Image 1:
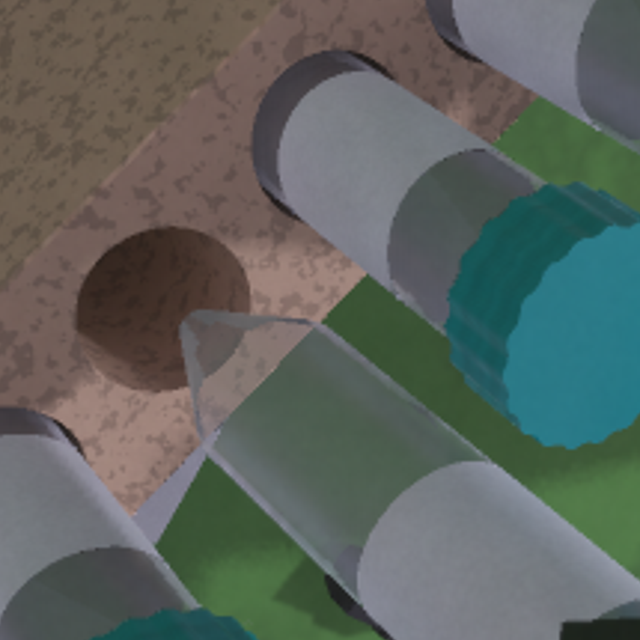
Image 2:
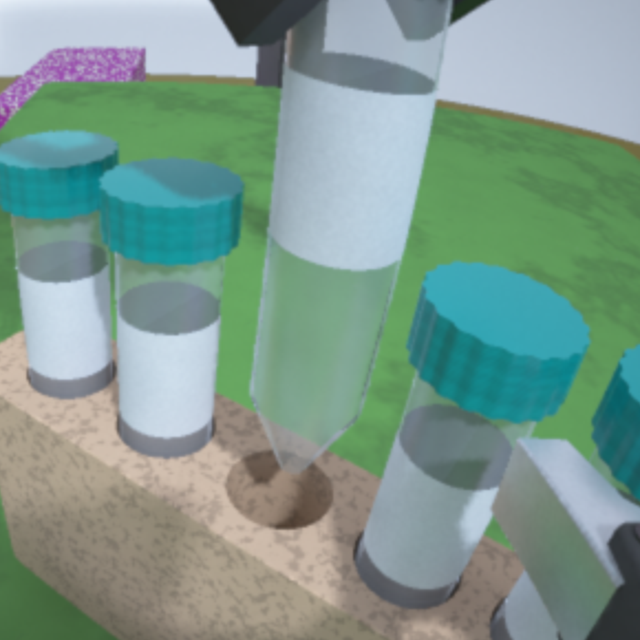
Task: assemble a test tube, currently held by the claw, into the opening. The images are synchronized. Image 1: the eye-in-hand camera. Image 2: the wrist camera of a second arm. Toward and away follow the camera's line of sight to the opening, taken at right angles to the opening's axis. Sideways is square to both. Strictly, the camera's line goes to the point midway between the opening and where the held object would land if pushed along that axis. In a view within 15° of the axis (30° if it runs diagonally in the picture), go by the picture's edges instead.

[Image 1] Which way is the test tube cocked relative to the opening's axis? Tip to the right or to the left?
Left

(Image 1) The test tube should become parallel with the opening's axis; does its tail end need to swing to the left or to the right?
Left

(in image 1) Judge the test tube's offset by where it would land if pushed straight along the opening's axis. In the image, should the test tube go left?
Yes

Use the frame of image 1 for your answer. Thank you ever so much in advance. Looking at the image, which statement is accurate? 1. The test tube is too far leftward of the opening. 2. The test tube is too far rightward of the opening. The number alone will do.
2

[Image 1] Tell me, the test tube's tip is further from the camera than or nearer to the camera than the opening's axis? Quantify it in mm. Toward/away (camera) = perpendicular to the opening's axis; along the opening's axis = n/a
0.5 mm nearer

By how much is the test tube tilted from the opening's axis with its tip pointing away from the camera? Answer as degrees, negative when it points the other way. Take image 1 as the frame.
-3

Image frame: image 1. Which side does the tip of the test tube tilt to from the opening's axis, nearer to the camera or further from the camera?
Nearer
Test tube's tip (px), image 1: (199, 328)
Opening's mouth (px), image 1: (167, 312)
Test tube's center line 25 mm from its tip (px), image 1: (302, 420)
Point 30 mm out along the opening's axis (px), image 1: (272, 419)
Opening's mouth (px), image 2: (279, 488)
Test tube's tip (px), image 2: (292, 464)
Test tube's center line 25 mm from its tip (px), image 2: (311, 372)
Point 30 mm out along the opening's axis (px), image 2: (300, 378)
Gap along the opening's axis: 8.0 mm
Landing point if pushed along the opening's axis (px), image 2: (286, 490)
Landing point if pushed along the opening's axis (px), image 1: (173, 302)
